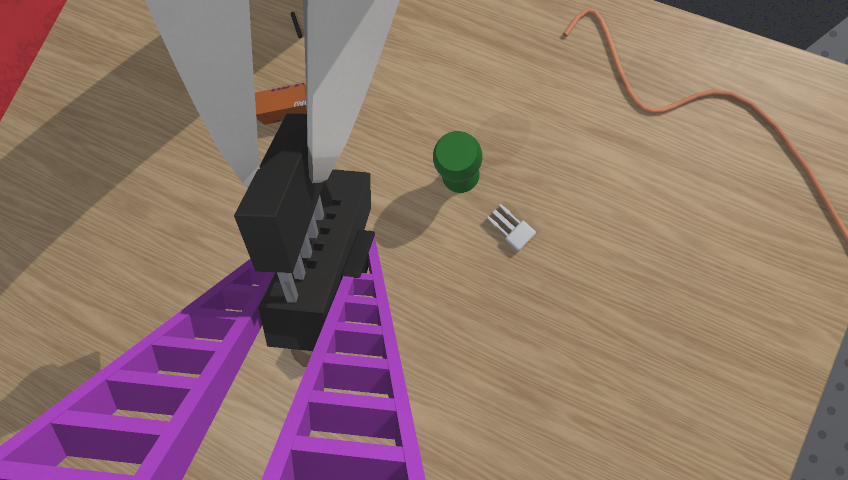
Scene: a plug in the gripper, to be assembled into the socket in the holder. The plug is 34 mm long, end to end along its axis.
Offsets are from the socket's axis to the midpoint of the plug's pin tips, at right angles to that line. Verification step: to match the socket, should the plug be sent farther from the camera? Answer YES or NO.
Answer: YES
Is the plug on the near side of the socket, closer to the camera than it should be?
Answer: Yes
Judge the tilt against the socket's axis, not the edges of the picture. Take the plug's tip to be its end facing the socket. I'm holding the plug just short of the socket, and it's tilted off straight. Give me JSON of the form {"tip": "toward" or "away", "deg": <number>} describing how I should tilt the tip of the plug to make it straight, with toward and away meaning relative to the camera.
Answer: {"tip": "toward", "deg": 5}
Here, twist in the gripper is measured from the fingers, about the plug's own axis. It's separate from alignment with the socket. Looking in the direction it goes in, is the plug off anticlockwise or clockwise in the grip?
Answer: clockwise
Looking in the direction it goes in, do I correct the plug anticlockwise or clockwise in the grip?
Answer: anticlockwise
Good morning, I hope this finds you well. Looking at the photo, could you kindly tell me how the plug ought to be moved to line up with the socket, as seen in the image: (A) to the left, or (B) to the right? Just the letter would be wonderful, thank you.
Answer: B
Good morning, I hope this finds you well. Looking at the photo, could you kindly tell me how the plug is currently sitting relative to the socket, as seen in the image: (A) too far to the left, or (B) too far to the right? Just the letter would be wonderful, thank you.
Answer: A
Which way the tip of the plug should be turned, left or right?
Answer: It should be turned to the left.
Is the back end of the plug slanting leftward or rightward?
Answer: It slants leftward.
